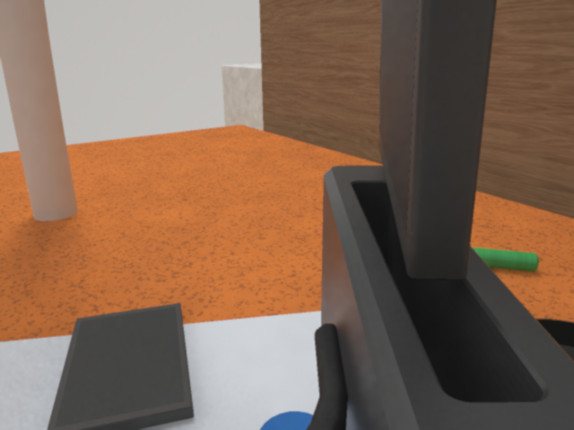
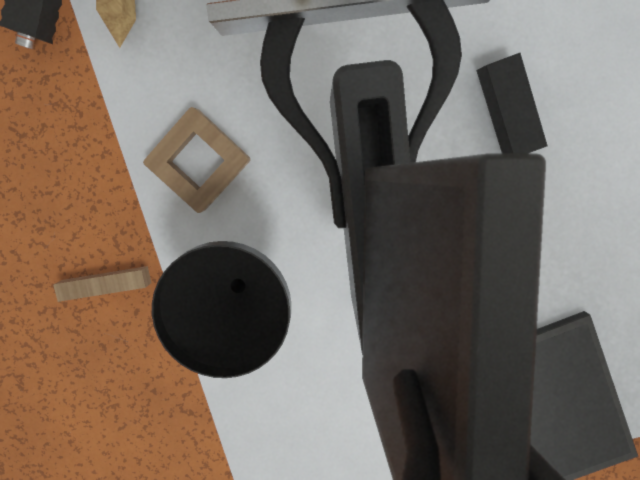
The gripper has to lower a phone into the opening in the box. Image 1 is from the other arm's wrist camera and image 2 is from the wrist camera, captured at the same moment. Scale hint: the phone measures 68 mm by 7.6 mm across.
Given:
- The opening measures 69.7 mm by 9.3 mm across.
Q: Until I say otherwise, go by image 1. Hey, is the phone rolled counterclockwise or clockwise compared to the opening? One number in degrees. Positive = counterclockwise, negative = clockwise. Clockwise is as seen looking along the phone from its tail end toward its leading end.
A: -7
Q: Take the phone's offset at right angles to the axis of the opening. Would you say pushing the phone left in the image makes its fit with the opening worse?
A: Yes
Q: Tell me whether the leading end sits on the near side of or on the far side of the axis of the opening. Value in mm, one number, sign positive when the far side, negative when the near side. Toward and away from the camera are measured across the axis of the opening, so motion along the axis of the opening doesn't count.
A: 20.2
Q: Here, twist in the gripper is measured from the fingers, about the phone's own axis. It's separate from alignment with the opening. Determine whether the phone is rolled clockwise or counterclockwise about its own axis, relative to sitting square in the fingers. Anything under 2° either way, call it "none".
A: none
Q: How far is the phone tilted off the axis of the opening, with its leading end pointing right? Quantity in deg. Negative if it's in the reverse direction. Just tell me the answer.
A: 2
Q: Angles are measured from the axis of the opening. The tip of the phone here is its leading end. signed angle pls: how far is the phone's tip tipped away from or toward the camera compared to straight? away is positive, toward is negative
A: +3°
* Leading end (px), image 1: [407, 192]
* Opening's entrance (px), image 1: [407, 241]
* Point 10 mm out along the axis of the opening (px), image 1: [412, 181]
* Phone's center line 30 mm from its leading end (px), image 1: [415, 29]
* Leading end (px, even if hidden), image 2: [375, 276]
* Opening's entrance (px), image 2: [383, 212]
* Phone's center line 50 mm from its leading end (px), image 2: [407, 321]
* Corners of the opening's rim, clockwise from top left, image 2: [357, 100], [387, 96], [407, 317], [379, 320]
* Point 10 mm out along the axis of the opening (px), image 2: [387, 216]
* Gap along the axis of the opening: 2.1 mm
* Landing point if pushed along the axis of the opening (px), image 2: [374, 275]
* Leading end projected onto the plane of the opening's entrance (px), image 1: [406, 201]
